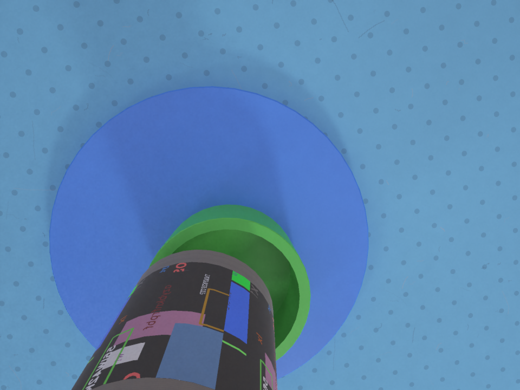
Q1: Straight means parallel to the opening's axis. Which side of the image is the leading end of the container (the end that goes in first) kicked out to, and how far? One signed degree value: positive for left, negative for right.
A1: -2°
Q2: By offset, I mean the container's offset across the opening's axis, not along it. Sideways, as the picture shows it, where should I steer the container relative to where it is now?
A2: Further right
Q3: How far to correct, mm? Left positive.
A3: -10.1 mm
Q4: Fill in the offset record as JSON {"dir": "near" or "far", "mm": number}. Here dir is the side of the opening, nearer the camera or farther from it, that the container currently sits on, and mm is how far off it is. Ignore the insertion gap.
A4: {"dir": "far", "mm": 2.0}
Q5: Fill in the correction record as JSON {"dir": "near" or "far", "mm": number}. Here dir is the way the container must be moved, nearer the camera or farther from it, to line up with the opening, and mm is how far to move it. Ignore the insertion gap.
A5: {"dir": "near", "mm": 2.0}
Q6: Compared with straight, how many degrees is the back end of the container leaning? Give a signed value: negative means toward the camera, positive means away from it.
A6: +12°
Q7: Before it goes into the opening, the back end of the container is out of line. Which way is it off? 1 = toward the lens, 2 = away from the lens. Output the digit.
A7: 2
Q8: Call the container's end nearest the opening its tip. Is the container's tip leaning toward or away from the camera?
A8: It's leaning toward the camera.
